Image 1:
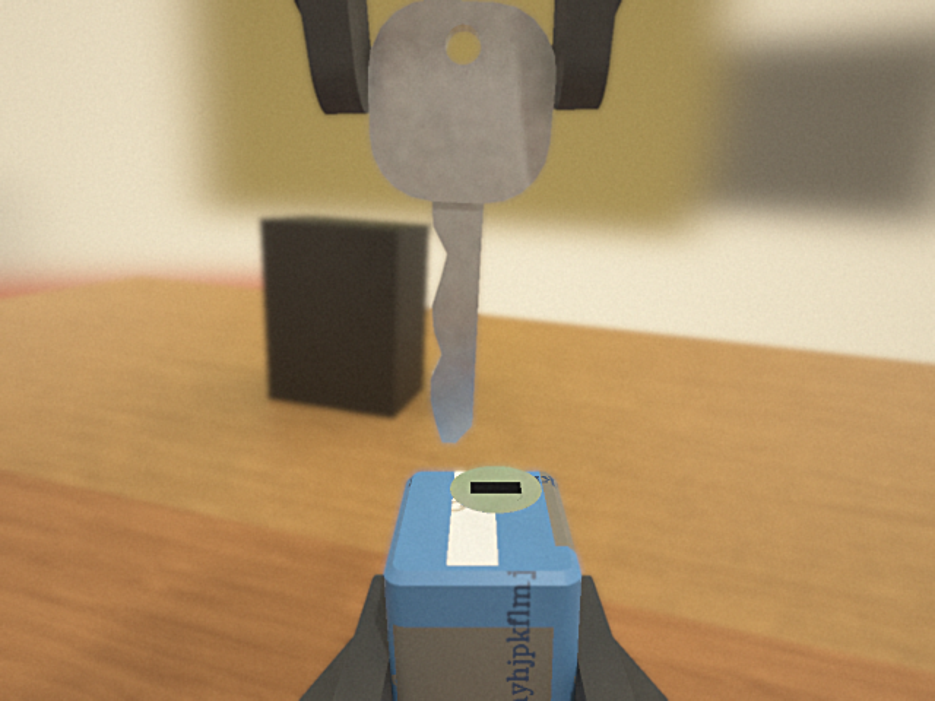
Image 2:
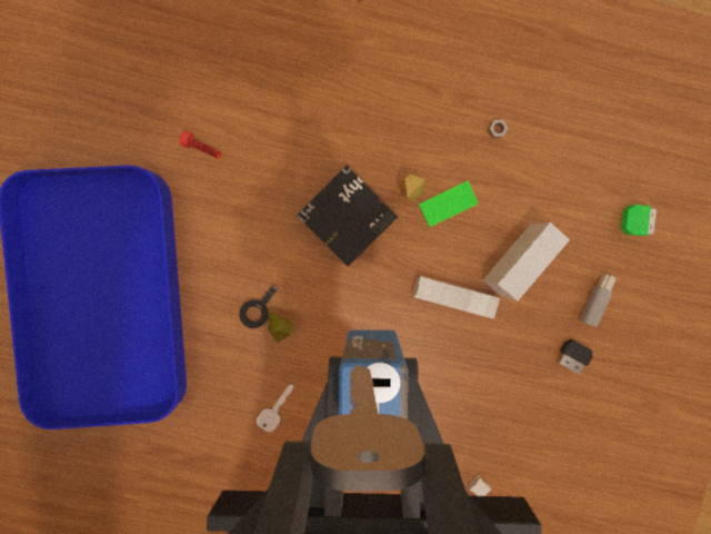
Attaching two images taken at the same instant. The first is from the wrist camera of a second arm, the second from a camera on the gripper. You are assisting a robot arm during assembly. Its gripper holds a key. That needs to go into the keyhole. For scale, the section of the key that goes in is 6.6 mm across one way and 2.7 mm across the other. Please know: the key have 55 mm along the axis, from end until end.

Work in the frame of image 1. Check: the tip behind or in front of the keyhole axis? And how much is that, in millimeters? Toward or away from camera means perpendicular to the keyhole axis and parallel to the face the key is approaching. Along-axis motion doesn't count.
5.6 mm behind
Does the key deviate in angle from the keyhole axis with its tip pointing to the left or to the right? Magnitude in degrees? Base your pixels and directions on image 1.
3.4° left
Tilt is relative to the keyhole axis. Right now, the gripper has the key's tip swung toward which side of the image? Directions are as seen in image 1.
Left
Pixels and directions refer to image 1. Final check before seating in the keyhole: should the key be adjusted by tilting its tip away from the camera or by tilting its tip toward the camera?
It should be adjusted by tilting its tip 2.7° toward the camera.
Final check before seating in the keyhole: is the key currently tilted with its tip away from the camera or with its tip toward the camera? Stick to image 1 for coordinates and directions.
It is tilted with its tip 2.7° away from the camera.
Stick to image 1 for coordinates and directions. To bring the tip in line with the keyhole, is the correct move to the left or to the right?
right
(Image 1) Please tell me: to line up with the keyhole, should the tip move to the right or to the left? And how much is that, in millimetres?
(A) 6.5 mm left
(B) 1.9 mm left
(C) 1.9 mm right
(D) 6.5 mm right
D
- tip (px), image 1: (449, 438)
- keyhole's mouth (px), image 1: (495, 487)
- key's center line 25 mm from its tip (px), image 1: (455, 267)
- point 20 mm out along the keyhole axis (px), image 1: (495, 348)
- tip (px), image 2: (358, 370)
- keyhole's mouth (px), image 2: (379, 382)
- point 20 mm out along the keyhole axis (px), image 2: (381, 407)
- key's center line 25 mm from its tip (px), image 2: (362, 405)
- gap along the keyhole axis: 4.8 mm
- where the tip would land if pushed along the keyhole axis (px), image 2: (358, 365)
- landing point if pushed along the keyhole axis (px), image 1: (449, 468)
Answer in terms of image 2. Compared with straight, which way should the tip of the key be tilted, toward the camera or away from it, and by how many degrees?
Away from the camera, 2.7°
